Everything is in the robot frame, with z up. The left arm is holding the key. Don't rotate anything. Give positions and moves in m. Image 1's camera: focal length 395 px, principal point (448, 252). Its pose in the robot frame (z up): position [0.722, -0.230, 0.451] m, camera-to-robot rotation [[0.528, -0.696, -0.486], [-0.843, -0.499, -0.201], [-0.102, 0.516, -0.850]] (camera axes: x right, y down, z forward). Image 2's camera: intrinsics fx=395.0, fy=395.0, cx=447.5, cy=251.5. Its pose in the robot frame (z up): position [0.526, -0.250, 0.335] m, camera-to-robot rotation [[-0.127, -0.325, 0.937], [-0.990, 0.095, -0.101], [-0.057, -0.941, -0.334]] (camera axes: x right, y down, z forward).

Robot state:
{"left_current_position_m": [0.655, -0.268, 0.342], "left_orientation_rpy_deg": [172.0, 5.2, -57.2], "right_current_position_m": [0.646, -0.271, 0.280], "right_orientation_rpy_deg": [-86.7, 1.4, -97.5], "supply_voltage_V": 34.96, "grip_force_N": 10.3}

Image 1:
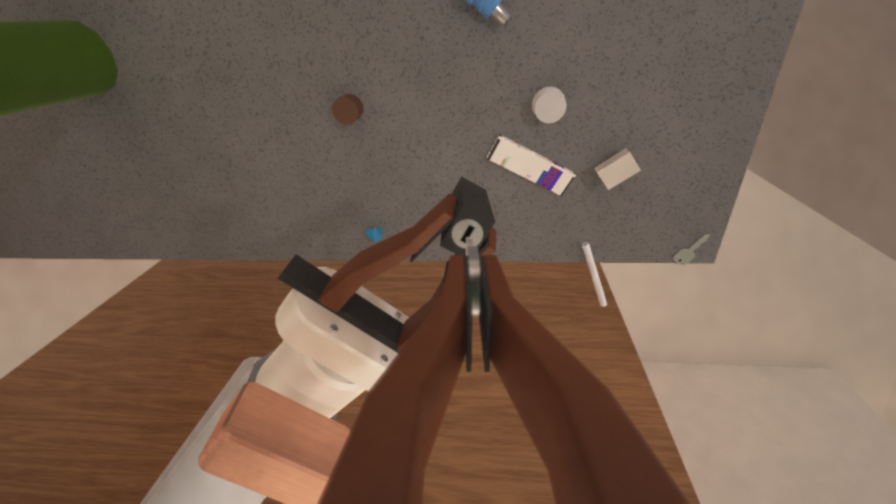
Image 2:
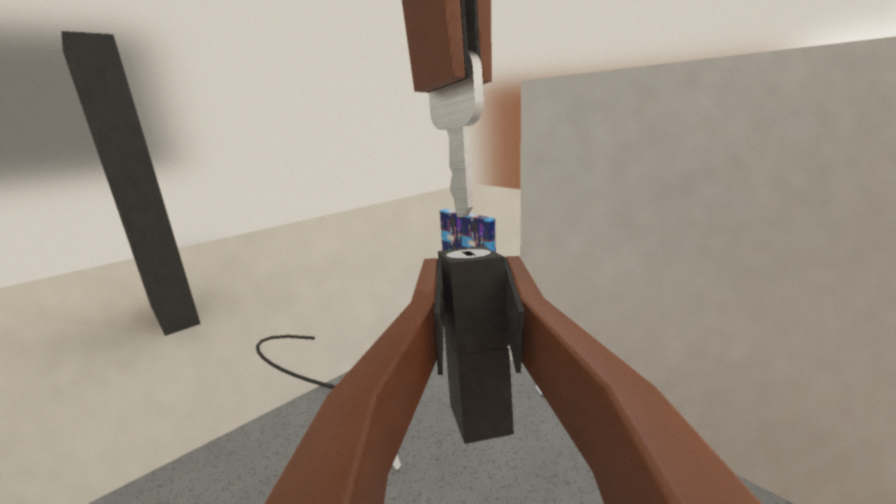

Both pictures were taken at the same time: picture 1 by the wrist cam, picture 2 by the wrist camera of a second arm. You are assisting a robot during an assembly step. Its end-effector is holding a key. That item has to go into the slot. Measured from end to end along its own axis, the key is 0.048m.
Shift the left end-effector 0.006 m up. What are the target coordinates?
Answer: [0.655, -0.268, 0.348]
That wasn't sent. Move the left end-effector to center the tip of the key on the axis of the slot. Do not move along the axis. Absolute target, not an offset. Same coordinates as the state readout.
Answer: [0.654, -0.269, 0.342]
